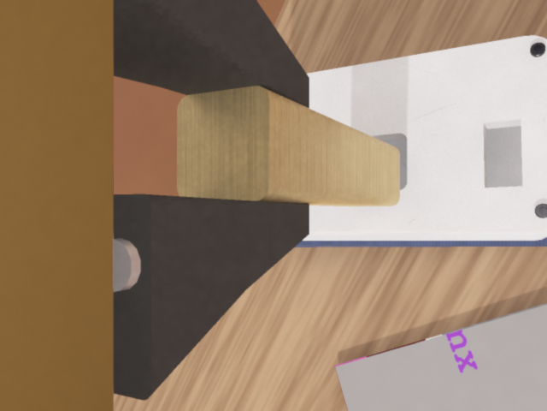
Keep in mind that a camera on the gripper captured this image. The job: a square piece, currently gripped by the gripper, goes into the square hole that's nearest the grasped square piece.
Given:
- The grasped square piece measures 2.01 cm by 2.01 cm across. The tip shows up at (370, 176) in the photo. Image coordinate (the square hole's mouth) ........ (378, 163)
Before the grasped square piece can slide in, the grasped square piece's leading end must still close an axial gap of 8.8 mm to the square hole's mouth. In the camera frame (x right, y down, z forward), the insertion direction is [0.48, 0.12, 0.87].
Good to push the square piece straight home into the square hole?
Not yet. Swing the square piece's back end 7° toward the top of the picture, pivoting on its tip. Shift the square piece 0.6 mm right and 6.5 mm toward the top of the picture. Then push it straight in.
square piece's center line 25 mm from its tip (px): (344, 171)
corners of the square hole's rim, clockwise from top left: (351, 137), (407, 132), (407, 189), (350, 192)
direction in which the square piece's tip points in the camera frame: [0.48, 0.00, 0.88]
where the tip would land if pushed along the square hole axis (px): (377, 181)
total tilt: 7°
